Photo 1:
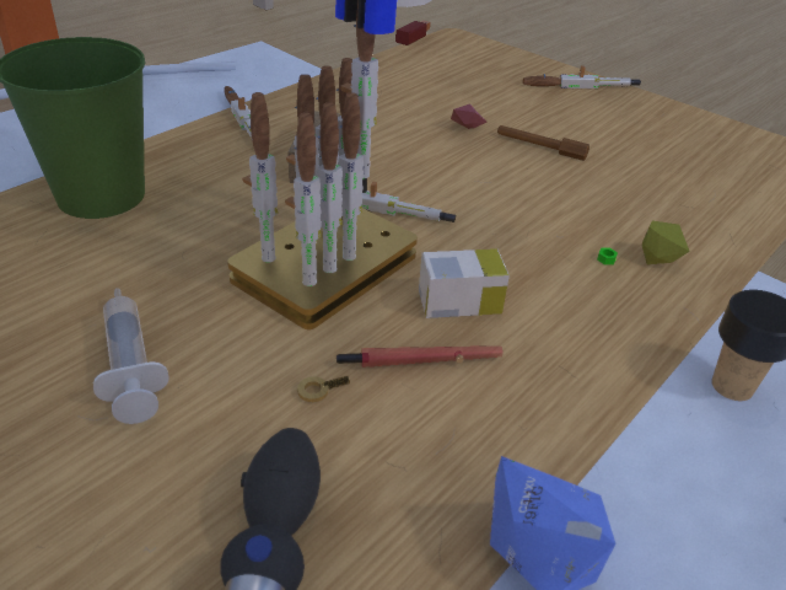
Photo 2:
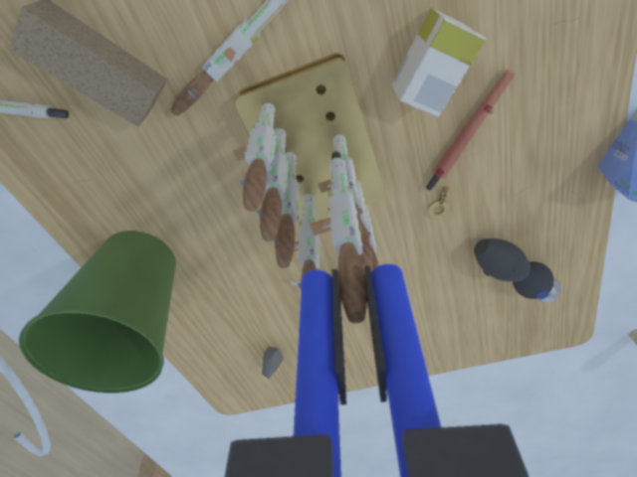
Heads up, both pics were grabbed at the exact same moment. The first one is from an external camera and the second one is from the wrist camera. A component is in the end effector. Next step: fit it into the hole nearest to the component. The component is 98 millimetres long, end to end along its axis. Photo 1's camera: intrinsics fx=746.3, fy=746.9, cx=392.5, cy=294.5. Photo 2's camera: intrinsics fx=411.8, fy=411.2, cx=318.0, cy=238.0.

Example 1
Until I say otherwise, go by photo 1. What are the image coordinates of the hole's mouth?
[367, 244]
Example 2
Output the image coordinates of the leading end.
[362, 190]
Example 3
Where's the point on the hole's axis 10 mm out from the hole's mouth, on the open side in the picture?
[368, 229]
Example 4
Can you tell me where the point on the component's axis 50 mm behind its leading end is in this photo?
[364, 96]
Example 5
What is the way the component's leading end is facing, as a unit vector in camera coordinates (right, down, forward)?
[-0.04, 0.78, 0.62]
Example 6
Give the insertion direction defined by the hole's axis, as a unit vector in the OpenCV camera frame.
[-0.05, 0.78, 0.62]
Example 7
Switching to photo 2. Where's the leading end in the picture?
[336, 155]
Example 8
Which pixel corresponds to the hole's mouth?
[330, 116]
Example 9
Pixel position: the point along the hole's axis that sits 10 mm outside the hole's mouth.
[331, 124]
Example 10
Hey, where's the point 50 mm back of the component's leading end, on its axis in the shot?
[344, 218]
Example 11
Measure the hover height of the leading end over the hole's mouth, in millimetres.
35 mm
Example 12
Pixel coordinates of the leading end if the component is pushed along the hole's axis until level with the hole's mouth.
[332, 125]
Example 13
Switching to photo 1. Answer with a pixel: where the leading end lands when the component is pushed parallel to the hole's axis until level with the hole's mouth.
[360, 248]
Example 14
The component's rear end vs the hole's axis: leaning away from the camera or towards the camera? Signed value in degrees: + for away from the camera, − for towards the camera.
0
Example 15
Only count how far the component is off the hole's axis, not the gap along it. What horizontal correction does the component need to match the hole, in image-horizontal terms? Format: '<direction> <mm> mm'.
right 4 mm
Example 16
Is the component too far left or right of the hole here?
left
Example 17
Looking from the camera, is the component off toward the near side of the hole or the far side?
Near side
